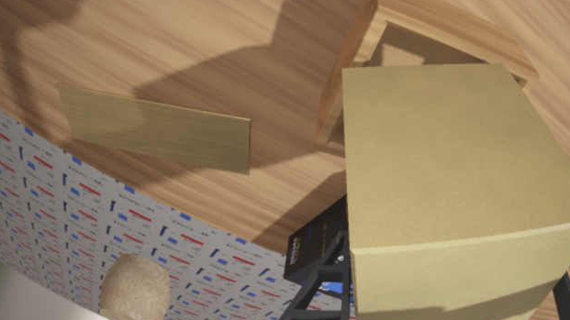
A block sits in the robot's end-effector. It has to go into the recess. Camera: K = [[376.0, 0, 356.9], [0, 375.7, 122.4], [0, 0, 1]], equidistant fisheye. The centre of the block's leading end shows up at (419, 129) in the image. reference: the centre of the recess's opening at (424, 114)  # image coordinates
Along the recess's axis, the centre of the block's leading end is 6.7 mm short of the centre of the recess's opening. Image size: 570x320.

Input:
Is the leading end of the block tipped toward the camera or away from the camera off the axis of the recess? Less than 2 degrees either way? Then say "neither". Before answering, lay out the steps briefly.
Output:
If it were straight, the block would be seen about 41° from end-on
It's seen about 40° from end-on
Its tail end leans 41 - 40 = 1° toward the camera, so its leading end points away from the camera
Answer: neither
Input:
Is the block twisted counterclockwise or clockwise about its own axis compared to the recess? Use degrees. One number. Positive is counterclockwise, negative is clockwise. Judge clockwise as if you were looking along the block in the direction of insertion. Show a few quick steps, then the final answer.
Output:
Across its leading end, its midline runs from (347, 133) to (486, 125)
Matched to the recess, that would run from (352, 109) to (477, 146)
So it's rolled about 23° counterclockwise
Answer: +23
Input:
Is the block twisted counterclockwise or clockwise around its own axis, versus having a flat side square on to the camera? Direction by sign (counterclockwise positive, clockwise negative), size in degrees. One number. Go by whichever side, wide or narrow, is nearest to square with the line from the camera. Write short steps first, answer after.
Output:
Across its leading end, its midline runs from (347, 133) to (486, 125)
Square to the camera, that would run from (351, 148) to (487, 108)
So it's rolled about 17° clockwise
Answer: -17
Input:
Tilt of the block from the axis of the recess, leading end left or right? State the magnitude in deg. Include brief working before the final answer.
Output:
Leading end at (419, 129)
50 mm back along its center line: (449, 236)
If it were straight, that would be at (438, 240)
The difference has a component of 11.9 px right
At about 3.44 px/mm, that's 11.9 / 3.44 = 3.5 mm
Its tail end leans asin(3.5 / 50) = 4° that way, so its leading end points left
Answer: left, 4 degrees
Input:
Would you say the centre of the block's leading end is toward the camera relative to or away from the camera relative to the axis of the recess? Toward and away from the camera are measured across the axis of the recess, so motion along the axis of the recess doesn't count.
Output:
away
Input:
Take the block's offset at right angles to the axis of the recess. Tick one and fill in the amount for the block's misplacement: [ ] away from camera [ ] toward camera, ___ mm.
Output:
Away from camera, 1.1 mm
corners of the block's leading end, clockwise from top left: (344, 69), (499, 64), (474, 174), (350, 183)
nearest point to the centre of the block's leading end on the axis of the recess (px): (426, 125)
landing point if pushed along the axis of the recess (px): (417, 118)
